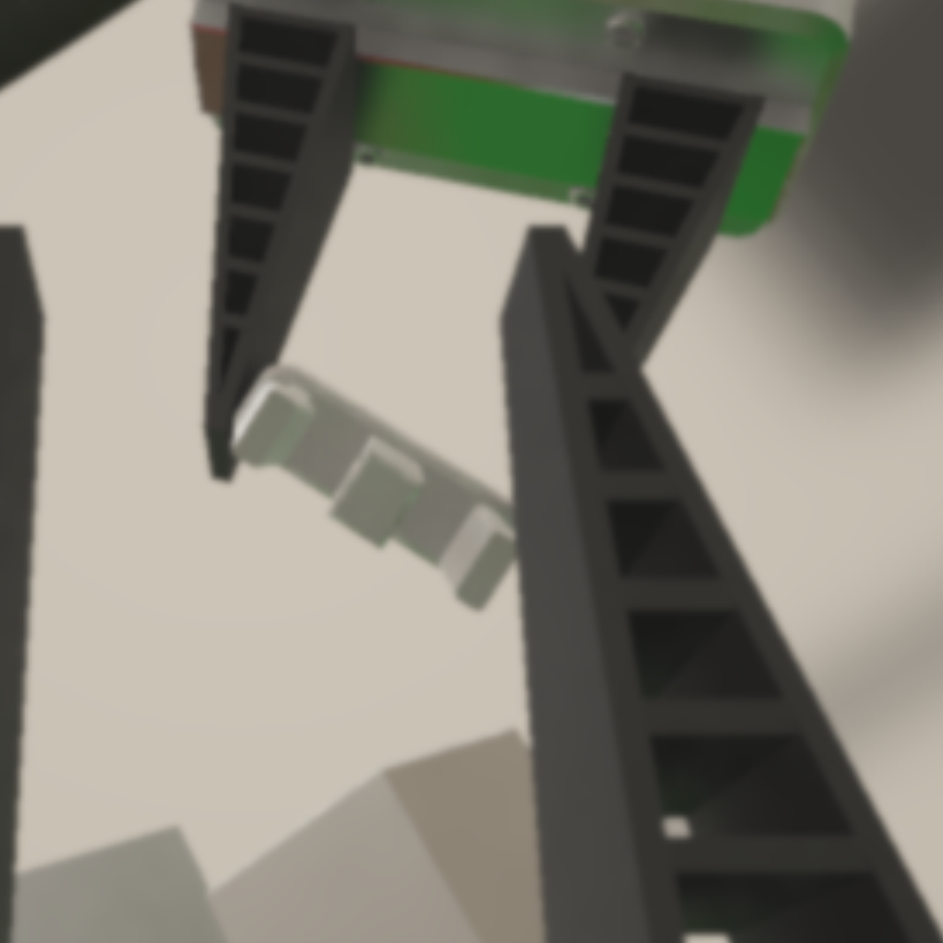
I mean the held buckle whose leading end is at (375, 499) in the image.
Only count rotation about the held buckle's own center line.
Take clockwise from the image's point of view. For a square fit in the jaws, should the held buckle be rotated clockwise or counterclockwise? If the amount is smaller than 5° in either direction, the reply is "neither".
Counterclockwise
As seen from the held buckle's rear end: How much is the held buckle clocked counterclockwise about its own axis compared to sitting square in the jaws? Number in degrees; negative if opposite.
+19
